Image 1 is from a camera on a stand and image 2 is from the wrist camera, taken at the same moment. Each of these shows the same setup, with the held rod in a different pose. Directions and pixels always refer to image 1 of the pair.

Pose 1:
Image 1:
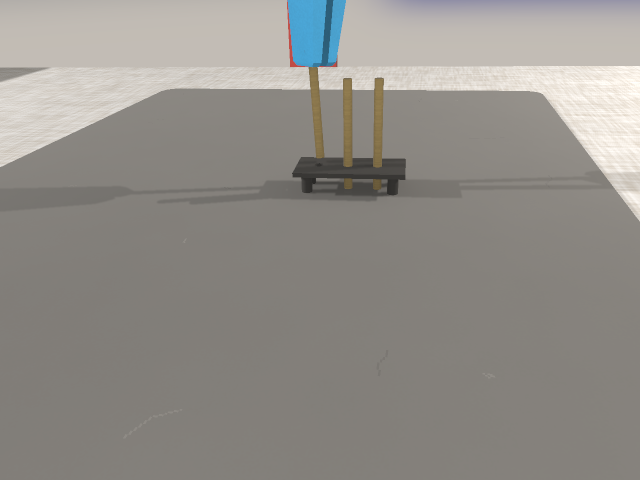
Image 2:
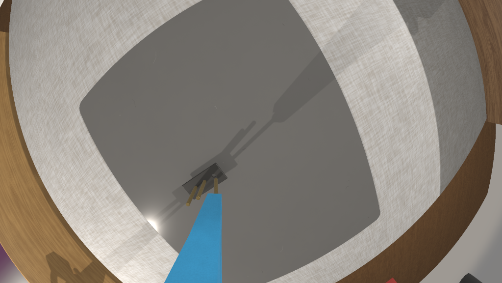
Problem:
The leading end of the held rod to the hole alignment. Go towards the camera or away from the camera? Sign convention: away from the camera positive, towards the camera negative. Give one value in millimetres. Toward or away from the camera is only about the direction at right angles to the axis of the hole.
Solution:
-4.3

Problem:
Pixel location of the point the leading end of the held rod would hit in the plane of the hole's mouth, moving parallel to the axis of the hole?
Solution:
[320, 161]

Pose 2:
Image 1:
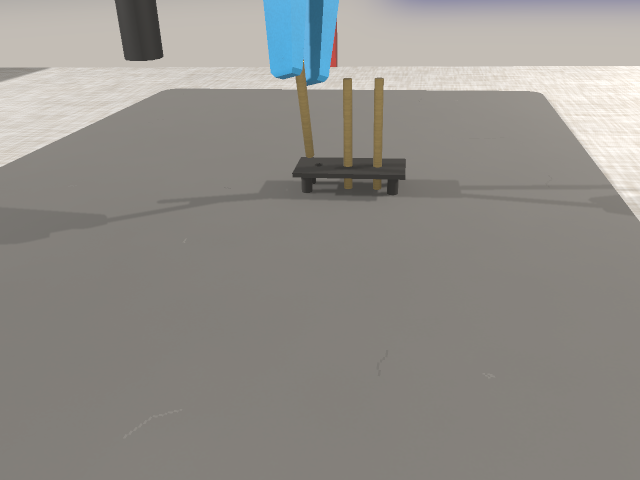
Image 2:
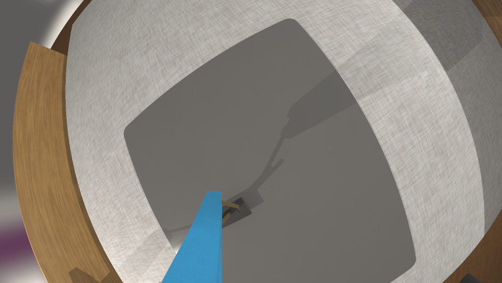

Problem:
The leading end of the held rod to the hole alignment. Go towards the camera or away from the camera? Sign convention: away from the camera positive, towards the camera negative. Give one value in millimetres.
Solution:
3.8

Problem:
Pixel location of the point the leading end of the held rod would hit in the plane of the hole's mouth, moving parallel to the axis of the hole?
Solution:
[310, 167]

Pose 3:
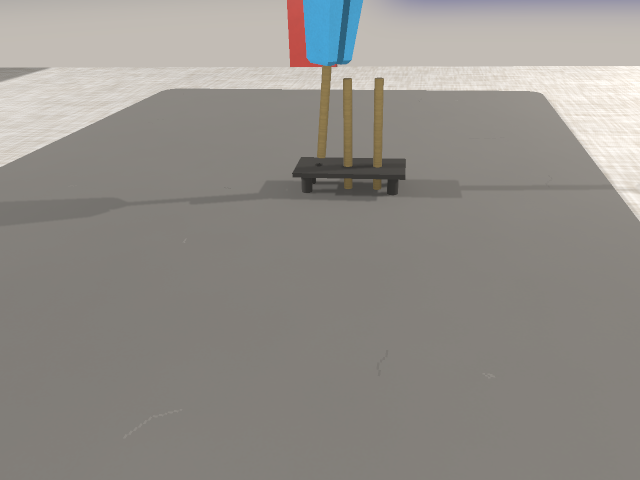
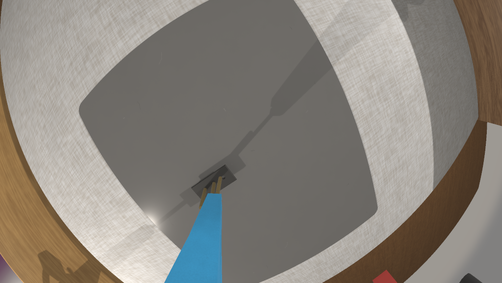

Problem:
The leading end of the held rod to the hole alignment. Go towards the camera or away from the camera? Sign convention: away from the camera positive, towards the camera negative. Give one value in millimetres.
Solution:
3.4

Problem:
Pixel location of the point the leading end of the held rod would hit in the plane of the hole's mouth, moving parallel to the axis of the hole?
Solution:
[321, 167]

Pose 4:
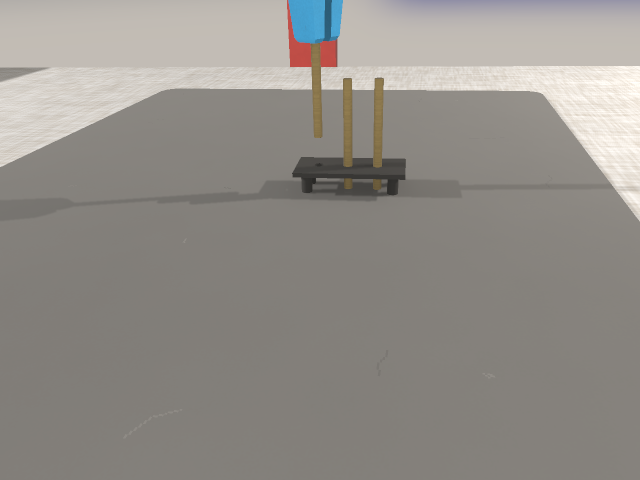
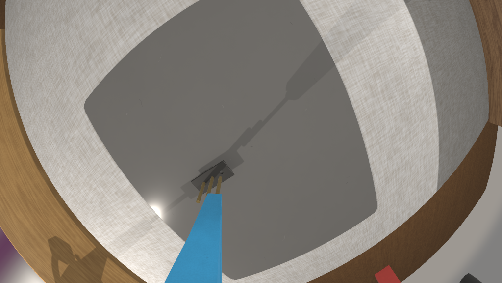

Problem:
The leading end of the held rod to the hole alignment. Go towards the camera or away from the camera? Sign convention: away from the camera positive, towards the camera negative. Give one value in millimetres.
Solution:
0.0

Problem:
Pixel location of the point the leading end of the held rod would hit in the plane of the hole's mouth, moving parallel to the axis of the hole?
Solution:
[319, 164]

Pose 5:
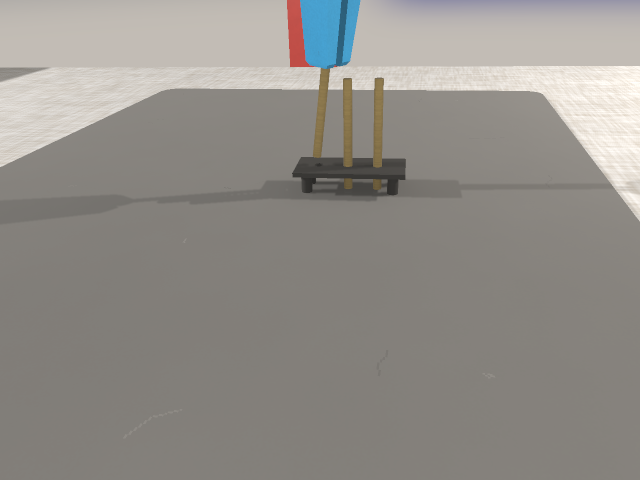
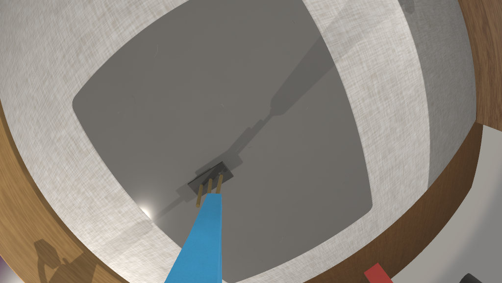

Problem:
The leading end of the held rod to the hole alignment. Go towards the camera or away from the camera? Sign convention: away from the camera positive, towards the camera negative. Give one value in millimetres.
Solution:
-1.0

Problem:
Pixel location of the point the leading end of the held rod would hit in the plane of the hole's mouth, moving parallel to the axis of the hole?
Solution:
[317, 164]
